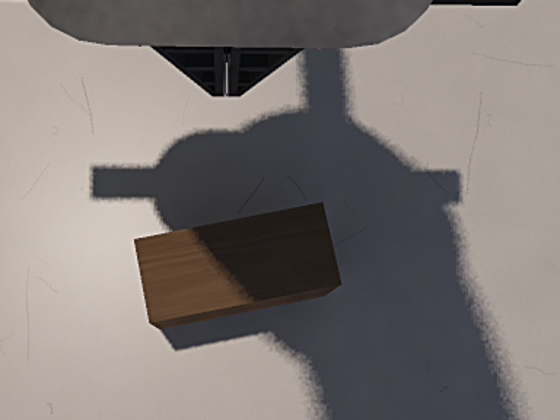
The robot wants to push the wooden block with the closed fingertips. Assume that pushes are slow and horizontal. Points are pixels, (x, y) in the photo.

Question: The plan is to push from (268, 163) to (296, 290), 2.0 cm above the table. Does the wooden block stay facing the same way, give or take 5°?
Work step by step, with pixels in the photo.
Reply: In the photo, it goes mostly down.
The center of mass is at (235, 269).
The push's line passes right of the center of mass.
Pushing down, right of the center of mass, turns it clockwise.
Answer: No
